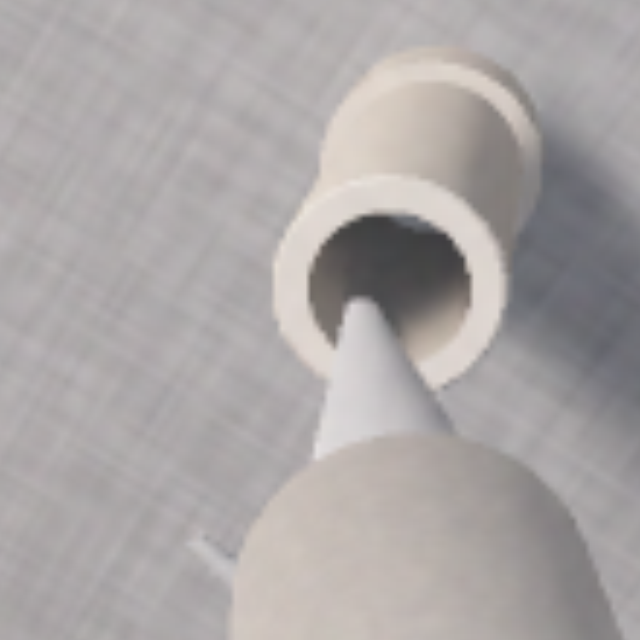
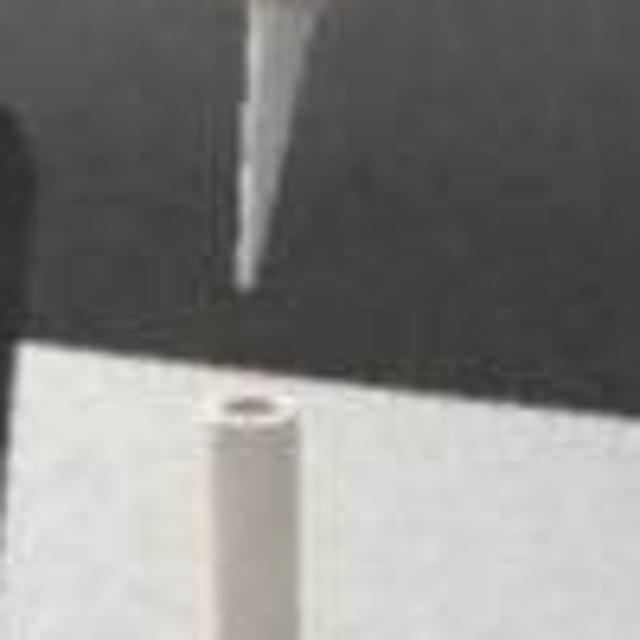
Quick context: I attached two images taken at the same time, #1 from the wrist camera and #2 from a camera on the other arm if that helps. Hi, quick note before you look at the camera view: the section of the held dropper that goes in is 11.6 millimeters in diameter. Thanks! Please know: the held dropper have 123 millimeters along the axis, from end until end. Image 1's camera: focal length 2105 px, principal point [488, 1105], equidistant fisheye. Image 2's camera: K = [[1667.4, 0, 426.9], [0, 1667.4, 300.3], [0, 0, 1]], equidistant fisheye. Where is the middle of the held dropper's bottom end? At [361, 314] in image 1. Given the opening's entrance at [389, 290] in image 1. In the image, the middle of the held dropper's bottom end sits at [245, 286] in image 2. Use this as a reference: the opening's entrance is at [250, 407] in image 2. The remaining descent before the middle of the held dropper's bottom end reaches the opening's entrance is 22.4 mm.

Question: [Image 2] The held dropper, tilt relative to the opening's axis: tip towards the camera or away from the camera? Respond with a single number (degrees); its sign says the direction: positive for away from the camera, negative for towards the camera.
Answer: -1
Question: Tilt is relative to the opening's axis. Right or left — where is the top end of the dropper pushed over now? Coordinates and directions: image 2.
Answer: It is pushed over to the right.
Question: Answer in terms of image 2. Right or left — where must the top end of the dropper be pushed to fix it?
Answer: It must be pushed to the left.
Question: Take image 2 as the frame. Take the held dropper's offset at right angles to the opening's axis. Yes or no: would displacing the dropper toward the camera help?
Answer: Yes
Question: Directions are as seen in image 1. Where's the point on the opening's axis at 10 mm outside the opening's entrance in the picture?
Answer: [378, 321]
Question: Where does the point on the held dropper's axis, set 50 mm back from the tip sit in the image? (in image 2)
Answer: [282, 21]
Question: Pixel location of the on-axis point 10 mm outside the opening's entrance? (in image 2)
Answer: [249, 356]
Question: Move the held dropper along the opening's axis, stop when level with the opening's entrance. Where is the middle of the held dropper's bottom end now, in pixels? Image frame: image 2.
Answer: [246, 401]
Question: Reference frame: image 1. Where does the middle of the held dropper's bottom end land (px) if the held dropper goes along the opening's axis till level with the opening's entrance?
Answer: [387, 244]
